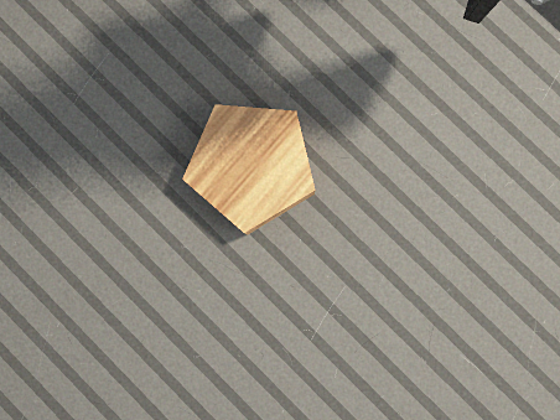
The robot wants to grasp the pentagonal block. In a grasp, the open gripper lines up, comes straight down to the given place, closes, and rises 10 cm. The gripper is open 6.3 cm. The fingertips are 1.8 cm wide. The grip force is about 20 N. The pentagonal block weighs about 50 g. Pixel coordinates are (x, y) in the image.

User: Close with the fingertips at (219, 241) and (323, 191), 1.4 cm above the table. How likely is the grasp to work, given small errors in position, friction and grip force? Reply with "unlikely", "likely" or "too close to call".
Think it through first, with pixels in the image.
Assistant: Way in: clear.
The fingers overlap it by 1.1 cm from their tips.
Width at the pads: 4.9 cm
Once gripped, the pads press on it about 20° from head-on.
Weight: about 50 g
Center of mass: (252, 166), 2.7 cm horizontally from the middle of where it's gripped
The pads can hold that.
Answer: likely
